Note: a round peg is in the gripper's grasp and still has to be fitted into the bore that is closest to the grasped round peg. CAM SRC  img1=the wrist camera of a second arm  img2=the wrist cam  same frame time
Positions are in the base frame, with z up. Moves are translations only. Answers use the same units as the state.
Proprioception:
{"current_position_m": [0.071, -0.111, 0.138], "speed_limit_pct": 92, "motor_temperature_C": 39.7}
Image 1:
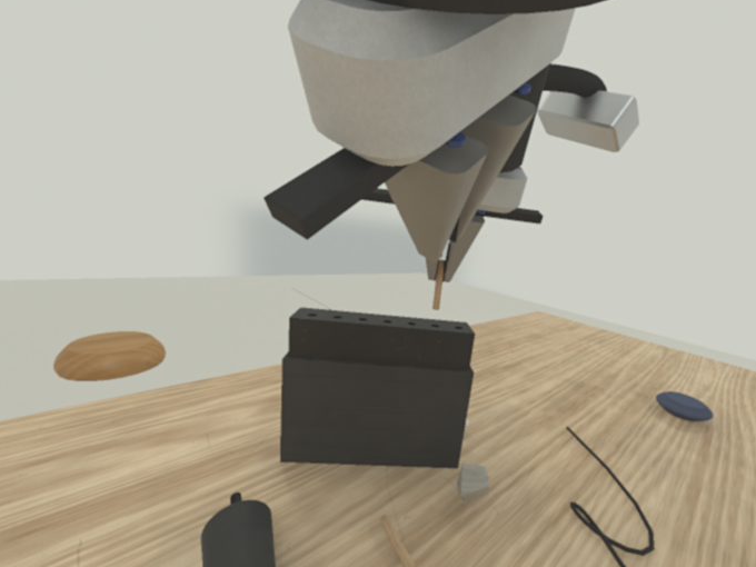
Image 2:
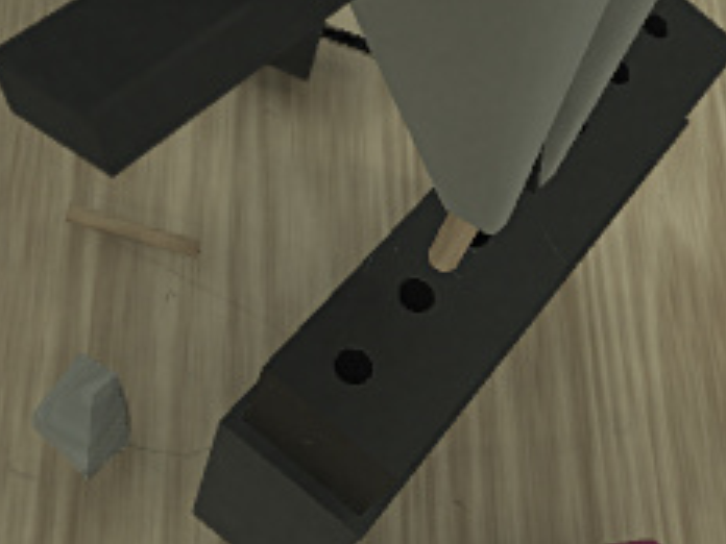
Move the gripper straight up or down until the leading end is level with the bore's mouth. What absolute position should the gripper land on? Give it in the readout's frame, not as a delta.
[0.071, -0.111, 0.125]

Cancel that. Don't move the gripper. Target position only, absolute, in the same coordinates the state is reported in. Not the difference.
[0.071, -0.111, 0.138]
